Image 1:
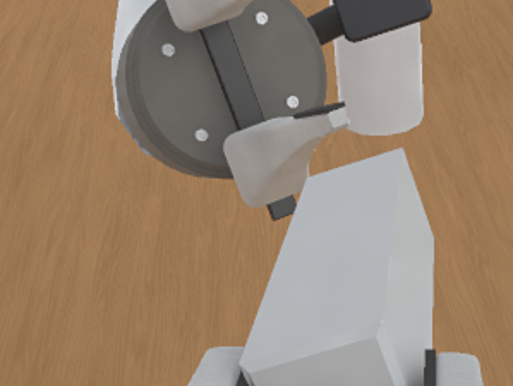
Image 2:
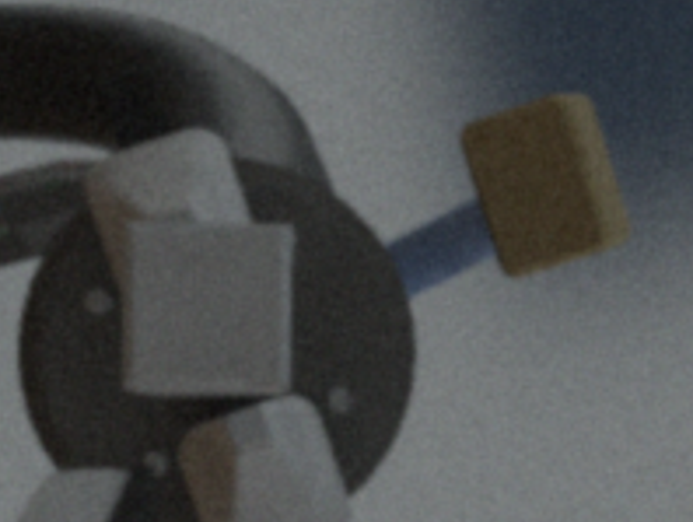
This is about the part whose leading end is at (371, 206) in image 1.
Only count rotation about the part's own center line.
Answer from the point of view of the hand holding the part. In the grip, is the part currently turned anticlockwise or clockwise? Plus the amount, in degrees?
20° anticlockwise
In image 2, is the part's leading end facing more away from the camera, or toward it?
toward
